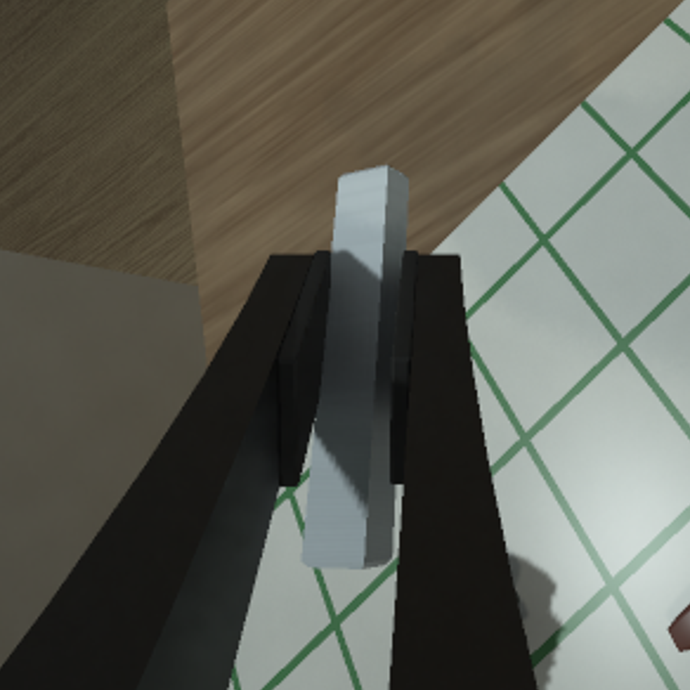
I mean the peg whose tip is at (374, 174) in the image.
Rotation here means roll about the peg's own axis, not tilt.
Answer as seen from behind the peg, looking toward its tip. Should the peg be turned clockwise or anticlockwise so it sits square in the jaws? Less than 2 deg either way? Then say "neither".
clockwise

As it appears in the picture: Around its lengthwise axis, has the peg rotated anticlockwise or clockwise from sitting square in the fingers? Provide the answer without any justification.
anticlockwise

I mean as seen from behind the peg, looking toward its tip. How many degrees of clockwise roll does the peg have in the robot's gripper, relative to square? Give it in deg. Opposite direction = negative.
-31
